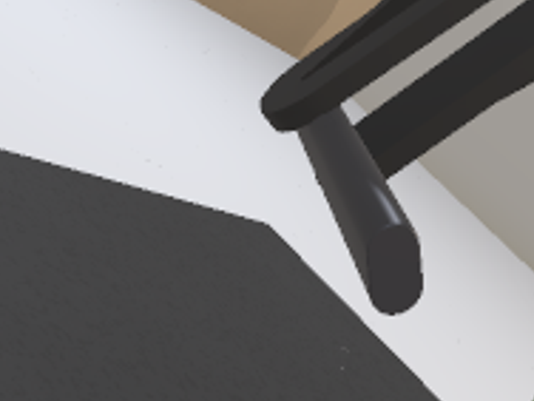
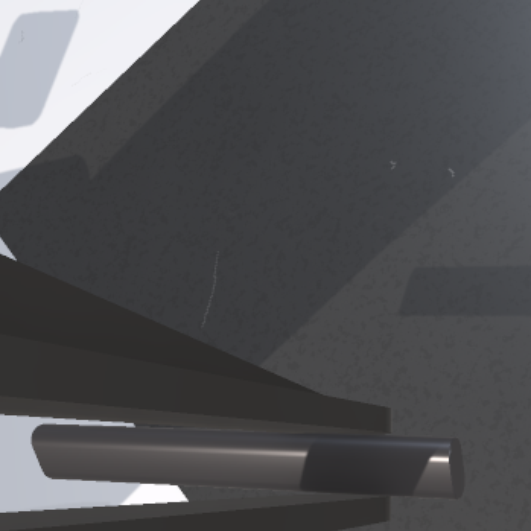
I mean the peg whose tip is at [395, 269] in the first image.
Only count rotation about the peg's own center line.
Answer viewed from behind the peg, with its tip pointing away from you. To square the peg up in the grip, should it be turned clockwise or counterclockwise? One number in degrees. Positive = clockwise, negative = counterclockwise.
28

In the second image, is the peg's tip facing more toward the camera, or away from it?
away

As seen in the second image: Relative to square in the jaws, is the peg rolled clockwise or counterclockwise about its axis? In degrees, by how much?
28° counterclockwise
